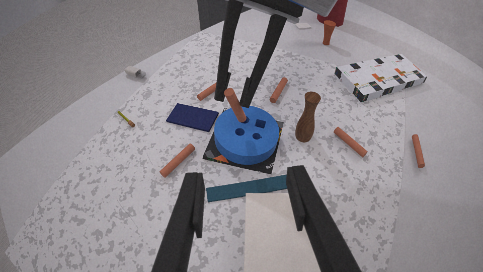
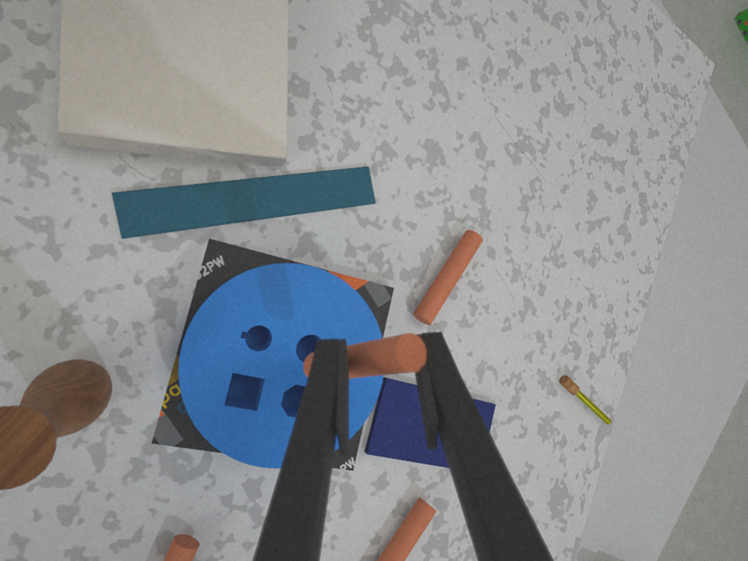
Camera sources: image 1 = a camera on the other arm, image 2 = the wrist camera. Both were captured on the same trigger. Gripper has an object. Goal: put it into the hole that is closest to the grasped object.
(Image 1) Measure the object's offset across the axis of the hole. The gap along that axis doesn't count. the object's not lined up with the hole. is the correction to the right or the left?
to the left
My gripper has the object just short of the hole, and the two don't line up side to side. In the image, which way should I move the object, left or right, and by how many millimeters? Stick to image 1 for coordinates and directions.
Left, 1.1 mm
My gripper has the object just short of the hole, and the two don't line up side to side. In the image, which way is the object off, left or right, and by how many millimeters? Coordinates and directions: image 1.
Right, 1.1 mm
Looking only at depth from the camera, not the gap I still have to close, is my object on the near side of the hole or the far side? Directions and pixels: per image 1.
It's on the far side.
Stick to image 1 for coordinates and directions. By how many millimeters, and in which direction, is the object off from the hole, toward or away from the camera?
4.5 mm away from the camera
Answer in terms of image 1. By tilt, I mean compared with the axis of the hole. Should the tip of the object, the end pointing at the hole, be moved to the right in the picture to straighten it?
No
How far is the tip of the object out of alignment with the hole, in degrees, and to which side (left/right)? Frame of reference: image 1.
18 degrees, right
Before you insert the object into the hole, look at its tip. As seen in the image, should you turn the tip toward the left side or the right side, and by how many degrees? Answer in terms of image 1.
The left side, 18 degrees
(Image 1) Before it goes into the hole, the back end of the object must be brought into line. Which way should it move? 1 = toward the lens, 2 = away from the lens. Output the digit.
2
